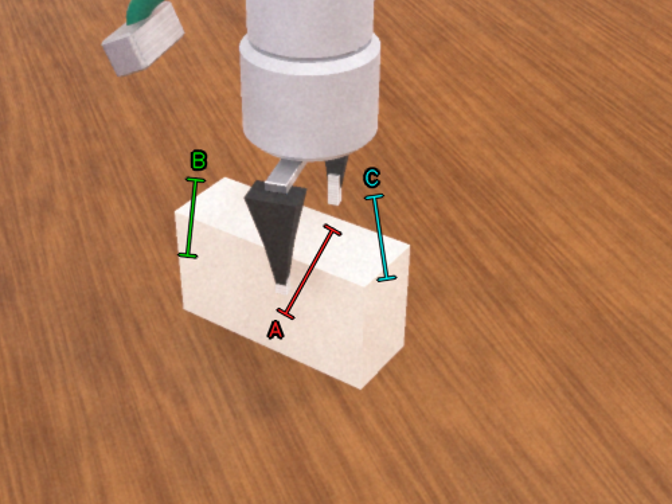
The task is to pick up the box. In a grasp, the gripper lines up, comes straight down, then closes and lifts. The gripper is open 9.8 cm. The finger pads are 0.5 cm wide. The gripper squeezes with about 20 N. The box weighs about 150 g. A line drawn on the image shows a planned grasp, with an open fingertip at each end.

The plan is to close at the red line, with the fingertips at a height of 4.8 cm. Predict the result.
It's held firmly, and lifts cleanly.
